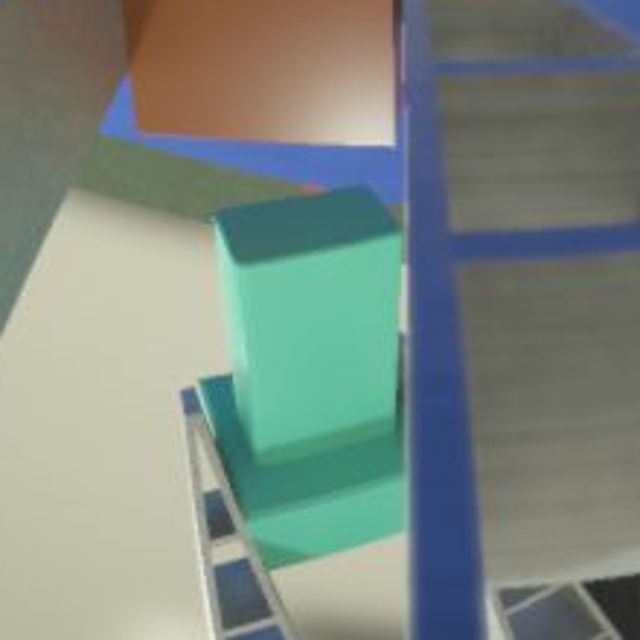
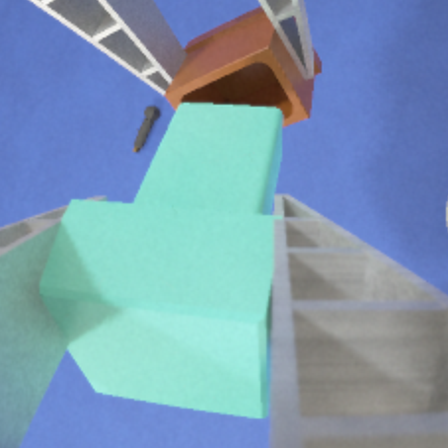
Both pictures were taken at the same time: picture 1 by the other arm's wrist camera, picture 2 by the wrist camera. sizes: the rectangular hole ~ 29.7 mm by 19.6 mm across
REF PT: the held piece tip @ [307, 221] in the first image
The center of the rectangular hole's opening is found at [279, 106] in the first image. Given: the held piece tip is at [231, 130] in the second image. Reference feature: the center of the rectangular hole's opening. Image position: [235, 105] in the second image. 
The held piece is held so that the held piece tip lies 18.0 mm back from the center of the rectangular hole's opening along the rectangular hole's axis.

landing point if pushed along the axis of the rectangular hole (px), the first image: [300, 113]
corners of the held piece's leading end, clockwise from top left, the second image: [179, 103], [281, 108], [280, 156], [186, 150]
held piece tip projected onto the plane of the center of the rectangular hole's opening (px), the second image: [242, 95]
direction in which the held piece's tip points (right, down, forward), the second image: [0.14, -0.77, 0.62]
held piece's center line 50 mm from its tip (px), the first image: [315, 434]
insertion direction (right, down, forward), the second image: [0.13, -0.75, 0.65]

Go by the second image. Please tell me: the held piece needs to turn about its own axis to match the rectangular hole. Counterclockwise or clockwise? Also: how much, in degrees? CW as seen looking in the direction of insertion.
counterclockwise, 28.3°

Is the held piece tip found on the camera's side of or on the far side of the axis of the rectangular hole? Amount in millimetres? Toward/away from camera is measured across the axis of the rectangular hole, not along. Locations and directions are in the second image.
camera's side, 4.1 mm
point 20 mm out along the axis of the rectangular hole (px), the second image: [222, 145]

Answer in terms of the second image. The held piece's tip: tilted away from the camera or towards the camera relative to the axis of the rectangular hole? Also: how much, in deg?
towards, 2.4°

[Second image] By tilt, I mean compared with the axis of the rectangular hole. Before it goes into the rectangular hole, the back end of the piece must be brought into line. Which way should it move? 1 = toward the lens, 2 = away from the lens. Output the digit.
1

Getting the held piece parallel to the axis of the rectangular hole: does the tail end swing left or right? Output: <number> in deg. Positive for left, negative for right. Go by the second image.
-0.2
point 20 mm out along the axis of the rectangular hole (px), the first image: [287, 223]

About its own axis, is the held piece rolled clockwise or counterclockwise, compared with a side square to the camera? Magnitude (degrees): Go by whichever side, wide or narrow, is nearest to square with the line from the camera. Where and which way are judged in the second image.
counterclockwise, 17.8°
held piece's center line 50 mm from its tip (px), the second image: [181, 289]

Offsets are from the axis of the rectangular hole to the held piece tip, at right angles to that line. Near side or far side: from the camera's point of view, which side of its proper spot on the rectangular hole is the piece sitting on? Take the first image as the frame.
Near side

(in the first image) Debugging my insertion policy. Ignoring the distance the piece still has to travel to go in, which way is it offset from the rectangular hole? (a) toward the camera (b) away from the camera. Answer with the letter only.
a
